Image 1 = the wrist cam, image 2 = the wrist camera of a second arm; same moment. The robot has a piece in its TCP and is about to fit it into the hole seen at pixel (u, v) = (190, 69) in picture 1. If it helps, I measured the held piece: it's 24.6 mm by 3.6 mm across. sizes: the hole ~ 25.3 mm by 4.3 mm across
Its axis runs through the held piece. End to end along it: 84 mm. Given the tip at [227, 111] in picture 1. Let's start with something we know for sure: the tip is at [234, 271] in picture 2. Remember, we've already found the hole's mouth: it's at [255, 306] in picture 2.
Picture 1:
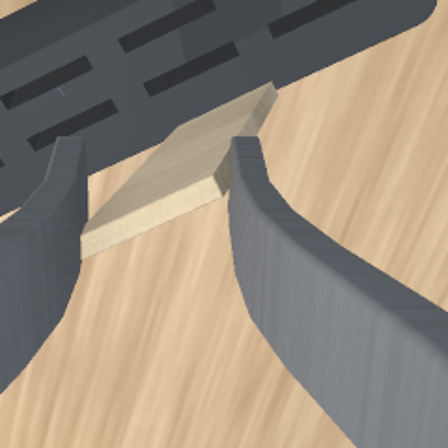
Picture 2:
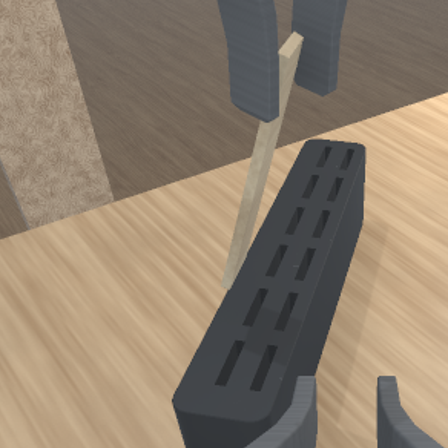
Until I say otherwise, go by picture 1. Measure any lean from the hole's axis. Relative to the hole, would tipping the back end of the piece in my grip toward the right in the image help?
Yes

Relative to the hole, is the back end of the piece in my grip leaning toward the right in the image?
No

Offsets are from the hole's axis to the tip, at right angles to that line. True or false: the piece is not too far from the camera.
False

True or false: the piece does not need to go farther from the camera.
True

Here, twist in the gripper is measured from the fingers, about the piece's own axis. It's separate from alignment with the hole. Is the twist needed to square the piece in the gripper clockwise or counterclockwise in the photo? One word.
clockwise

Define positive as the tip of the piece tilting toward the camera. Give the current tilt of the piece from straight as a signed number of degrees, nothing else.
-15

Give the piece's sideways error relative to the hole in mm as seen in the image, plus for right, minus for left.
+7.7 mm

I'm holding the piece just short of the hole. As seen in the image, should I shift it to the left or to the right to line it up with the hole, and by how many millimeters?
To the left, 7.7 mm

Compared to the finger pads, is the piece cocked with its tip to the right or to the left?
right
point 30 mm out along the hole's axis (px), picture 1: [194, 121]
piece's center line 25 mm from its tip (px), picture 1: [209, 134]
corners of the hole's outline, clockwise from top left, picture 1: [142, 83], [232, 40], [240, 55], [150, 97]
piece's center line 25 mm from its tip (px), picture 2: [248, 215]
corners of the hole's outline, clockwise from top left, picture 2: [259, 288], [268, 289], [252, 326], [242, 325]
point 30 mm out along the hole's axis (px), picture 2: [248, 245]
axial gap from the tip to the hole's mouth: 2.19 cm
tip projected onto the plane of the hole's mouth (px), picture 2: [240, 314]
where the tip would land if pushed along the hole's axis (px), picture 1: [222, 74]
